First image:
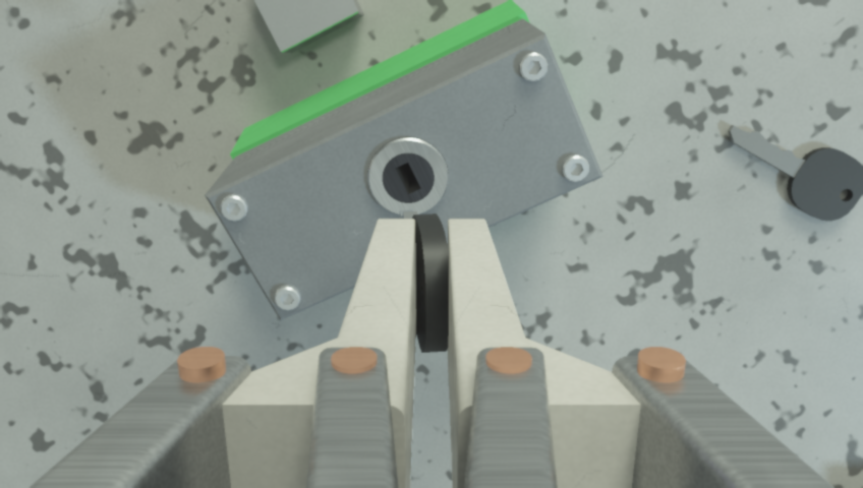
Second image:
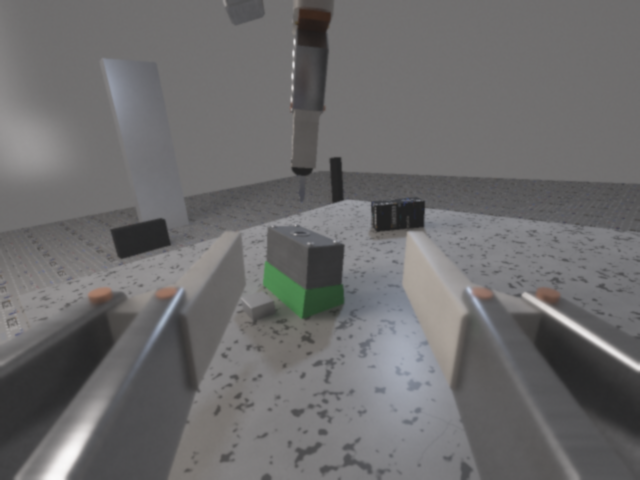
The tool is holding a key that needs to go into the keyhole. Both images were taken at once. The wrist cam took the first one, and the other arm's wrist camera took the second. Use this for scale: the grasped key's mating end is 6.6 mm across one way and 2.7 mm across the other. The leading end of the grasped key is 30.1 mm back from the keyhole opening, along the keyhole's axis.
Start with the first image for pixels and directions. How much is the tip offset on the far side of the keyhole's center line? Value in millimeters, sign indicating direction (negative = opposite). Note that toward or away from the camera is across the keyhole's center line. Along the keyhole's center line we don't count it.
-1.0
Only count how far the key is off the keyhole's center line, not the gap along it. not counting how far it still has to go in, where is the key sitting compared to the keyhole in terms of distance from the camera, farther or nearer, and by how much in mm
nearer, 1.0 mm
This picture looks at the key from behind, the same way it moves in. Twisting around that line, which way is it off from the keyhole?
Clockwise.
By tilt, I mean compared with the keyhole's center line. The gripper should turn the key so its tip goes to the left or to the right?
So the tip goes to the right.
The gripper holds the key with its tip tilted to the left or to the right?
The tip is tilted to the left.
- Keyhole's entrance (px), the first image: (408, 178)
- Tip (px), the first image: (406, 214)
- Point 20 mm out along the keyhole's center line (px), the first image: (408, 204)
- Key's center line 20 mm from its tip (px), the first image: (417, 249)
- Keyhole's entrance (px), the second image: (300, 232)
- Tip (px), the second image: (300, 202)
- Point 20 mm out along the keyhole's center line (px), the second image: (301, 212)
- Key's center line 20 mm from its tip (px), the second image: (301, 180)
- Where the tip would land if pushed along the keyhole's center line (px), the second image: (299, 232)
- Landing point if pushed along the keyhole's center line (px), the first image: (406, 174)
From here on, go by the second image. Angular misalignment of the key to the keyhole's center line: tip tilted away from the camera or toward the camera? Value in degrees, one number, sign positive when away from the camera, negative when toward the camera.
-6
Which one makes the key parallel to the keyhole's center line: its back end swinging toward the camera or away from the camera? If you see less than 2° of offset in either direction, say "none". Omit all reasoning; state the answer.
Toward
